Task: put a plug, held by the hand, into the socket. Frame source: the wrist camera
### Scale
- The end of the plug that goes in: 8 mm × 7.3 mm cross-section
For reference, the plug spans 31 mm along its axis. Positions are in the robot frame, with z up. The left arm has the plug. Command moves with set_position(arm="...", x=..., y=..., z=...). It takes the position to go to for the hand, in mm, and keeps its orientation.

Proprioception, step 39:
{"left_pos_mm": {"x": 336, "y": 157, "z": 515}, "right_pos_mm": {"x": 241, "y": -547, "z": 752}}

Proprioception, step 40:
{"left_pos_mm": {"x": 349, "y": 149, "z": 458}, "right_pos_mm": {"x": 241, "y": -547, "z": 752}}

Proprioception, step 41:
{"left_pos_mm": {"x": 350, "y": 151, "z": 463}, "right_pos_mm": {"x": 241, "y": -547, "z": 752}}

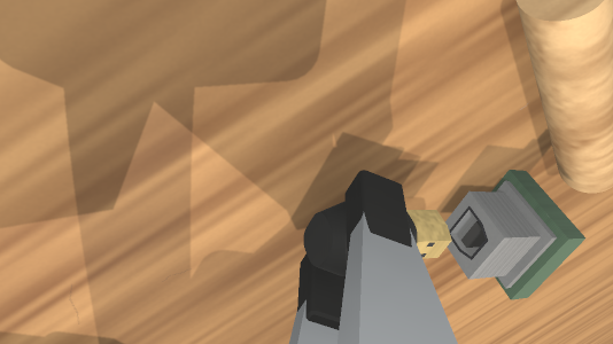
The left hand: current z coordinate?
463 mm

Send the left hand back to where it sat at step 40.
set_position(arm="left", x=349, y=149, z=458)
